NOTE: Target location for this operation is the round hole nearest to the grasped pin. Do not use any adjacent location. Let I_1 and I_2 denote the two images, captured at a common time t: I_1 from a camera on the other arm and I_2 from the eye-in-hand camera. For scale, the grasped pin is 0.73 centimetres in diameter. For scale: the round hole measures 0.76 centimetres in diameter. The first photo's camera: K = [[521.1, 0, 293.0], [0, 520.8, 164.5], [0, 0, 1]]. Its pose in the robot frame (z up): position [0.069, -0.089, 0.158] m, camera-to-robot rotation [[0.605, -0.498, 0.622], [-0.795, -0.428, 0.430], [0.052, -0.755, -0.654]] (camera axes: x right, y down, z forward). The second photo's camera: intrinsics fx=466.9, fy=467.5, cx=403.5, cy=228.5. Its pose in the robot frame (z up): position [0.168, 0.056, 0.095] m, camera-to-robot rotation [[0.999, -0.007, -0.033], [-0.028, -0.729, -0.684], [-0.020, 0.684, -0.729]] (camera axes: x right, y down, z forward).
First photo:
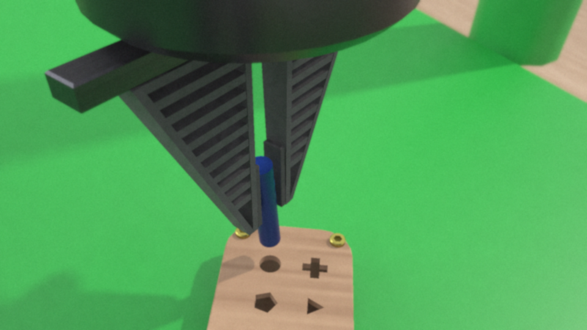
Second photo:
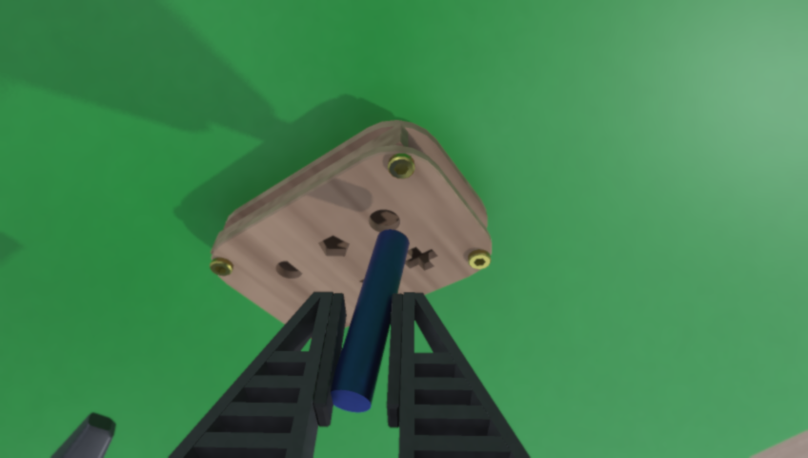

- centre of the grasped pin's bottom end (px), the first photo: (269, 238)
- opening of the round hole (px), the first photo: (270, 263)
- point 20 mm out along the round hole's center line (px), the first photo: (271, 224)
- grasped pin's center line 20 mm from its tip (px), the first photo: (265, 202)
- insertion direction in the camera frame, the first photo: [-0.05, 0.75, 0.65]
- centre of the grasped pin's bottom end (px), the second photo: (393, 241)
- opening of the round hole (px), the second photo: (384, 221)
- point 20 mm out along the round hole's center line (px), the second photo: (379, 286)
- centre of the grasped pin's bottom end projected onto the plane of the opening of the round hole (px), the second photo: (394, 213)
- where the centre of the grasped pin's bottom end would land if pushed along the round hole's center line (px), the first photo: (269, 255)
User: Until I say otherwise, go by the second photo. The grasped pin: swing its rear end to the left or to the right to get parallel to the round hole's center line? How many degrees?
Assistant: 9° right
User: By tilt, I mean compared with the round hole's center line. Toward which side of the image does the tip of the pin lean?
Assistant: Right
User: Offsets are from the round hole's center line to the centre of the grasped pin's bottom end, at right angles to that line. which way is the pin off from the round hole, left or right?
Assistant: right
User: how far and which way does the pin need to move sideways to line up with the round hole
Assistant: 2 mm left
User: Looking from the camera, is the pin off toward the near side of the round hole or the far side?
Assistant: Near side
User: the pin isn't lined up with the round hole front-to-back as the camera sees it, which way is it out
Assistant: forward, toward the camera
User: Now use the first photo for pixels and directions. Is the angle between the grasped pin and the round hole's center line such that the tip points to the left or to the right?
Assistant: right
